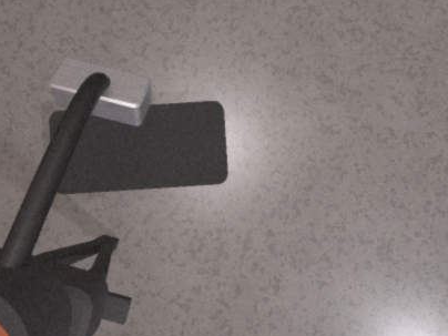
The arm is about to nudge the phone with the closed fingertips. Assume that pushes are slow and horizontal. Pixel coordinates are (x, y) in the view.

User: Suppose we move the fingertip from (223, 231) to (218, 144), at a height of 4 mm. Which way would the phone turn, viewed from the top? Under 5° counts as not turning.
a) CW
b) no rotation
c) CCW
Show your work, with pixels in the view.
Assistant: In the view, it goes mostly up.
The center of mass is at (139, 147).
The push's line passes right of the center of mass.
Pushing up, right of the center of mass, turns it counterclockwise.
Answer: c
